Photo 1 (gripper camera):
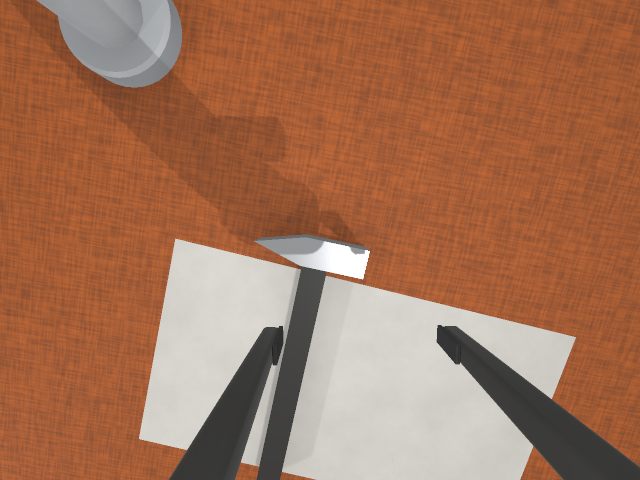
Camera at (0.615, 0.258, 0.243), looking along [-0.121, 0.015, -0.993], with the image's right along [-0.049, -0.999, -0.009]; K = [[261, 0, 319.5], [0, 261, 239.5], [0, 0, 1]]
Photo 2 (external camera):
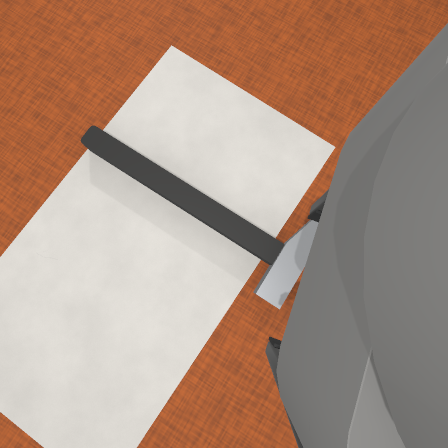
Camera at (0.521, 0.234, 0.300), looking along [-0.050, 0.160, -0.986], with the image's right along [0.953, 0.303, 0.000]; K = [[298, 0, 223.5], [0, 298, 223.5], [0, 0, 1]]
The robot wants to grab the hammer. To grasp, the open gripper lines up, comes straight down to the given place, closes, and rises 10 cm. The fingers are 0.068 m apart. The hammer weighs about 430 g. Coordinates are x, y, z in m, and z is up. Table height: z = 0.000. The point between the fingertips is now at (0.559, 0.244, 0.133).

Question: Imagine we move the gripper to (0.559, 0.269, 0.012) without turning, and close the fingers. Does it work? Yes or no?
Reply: No

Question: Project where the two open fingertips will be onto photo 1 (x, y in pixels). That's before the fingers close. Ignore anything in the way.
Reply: (275, 271) and (351, 270)
